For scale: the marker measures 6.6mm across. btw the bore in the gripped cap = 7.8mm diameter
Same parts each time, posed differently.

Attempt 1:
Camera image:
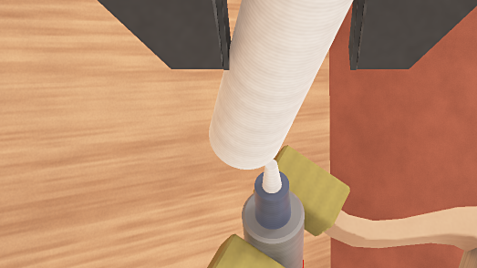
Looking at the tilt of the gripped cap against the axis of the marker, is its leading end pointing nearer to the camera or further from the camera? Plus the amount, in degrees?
Further, 11°

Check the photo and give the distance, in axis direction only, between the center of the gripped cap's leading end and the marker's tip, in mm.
7.8 mm

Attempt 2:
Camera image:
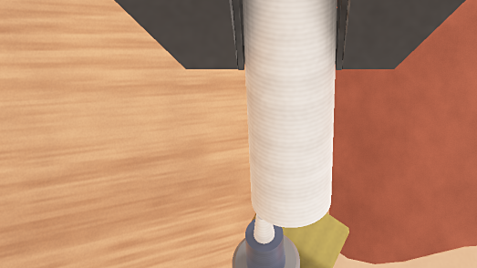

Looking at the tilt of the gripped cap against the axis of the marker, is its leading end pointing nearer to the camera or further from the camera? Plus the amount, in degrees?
Nearer, 19°

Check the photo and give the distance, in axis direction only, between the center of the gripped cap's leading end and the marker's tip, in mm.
5.3 mm
